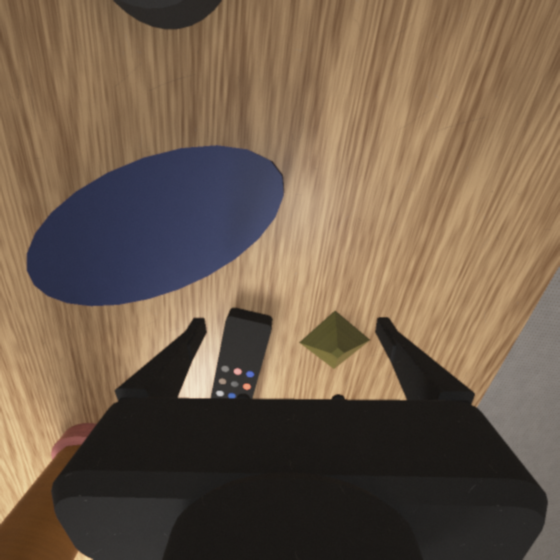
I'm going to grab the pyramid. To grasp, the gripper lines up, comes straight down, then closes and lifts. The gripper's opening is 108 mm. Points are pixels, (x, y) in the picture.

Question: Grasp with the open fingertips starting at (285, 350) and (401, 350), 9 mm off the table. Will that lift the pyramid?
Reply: No
